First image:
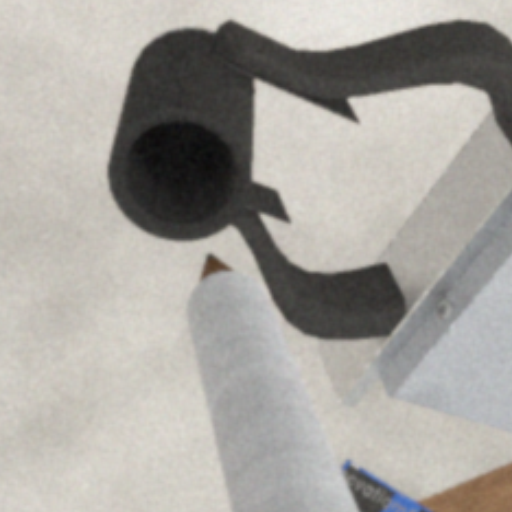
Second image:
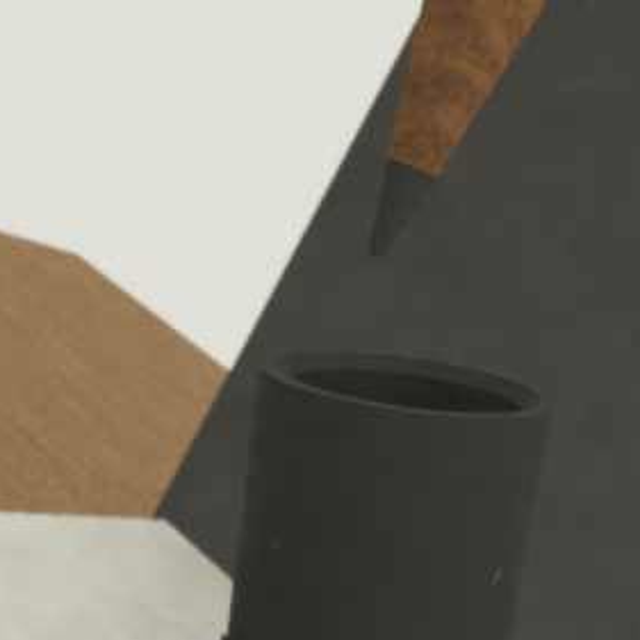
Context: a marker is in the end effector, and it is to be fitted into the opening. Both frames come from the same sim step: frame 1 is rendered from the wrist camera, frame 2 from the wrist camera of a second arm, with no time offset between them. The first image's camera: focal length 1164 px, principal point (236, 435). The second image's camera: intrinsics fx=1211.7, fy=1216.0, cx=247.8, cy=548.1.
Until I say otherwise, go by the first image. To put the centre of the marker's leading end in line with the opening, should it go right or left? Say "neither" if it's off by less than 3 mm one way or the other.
Left
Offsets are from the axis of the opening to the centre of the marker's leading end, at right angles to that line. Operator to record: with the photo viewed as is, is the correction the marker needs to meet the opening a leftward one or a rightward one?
Leftward
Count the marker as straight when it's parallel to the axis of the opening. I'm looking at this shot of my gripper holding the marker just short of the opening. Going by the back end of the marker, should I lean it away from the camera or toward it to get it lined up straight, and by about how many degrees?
Away from the camera, 13°
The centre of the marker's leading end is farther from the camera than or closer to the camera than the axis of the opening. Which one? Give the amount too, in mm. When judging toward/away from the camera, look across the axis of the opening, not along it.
9.3 mm farther
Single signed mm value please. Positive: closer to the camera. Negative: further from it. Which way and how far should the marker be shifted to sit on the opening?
9.3
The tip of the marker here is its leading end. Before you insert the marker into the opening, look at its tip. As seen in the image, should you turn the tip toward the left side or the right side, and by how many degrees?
The right side, 7 degrees
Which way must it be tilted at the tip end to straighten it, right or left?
right
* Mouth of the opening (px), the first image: (179, 177)
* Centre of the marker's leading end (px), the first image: (210, 256)
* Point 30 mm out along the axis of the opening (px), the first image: (168, 259)
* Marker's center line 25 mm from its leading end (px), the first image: (225, 303)
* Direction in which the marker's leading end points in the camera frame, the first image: [-0.12, -0.44, 0.89]
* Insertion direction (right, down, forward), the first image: [0.03, -0.62, 0.78]
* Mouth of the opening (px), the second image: (407, 379)
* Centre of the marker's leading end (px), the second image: (375, 255)
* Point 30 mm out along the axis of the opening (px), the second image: (463, 17)
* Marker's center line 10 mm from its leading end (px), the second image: (427, 129)
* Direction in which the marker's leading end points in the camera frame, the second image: [-0.36, 0.88, 0.33]
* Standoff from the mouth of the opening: 11.4 mm
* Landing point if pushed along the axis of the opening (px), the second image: (355, 397)
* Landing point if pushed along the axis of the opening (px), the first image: (212, 226)
